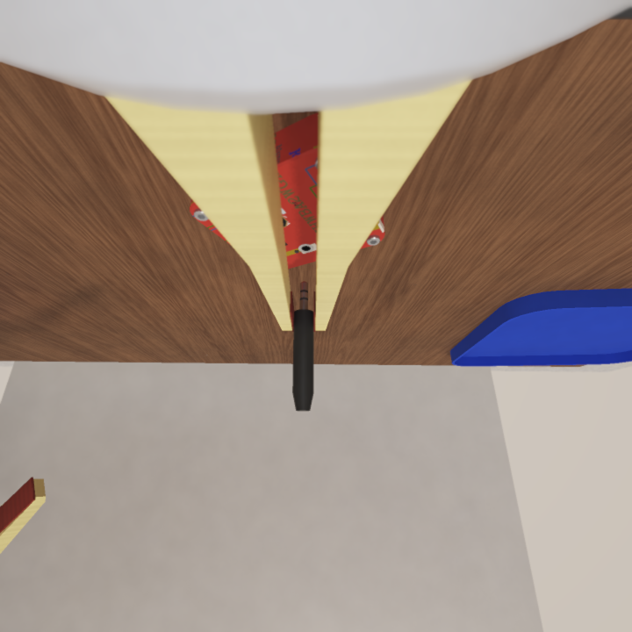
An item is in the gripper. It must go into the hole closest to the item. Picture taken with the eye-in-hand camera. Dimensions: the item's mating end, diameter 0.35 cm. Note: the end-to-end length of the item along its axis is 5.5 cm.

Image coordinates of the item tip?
(304, 282)
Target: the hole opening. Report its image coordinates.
(306, 248)
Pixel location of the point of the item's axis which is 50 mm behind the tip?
(303, 398)
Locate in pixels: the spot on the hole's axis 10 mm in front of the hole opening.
(305, 267)
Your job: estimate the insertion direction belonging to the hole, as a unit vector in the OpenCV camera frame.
[0.00, -0.93, 0.37]
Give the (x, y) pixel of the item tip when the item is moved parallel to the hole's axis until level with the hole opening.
(304, 253)
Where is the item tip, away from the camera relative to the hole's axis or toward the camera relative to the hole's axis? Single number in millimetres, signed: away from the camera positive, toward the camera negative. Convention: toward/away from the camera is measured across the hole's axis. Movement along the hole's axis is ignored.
+4
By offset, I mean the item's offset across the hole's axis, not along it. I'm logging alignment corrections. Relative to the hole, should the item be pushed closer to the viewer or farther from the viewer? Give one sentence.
It should be pushed closer to the viewer.
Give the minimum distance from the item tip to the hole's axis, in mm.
4 mm
